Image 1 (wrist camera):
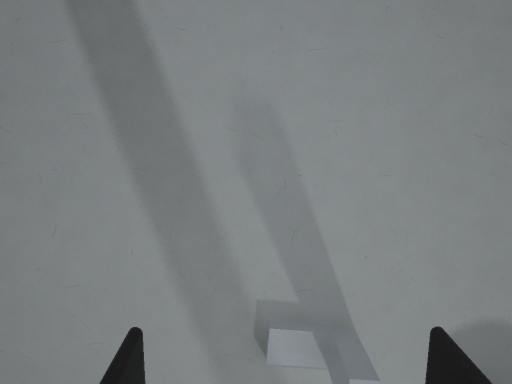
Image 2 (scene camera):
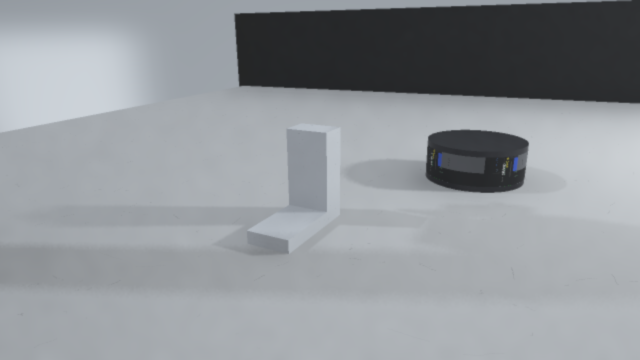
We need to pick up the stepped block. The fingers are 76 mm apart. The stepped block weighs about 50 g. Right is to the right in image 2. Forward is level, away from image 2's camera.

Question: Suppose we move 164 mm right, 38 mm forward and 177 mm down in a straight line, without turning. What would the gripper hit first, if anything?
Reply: The stepped block
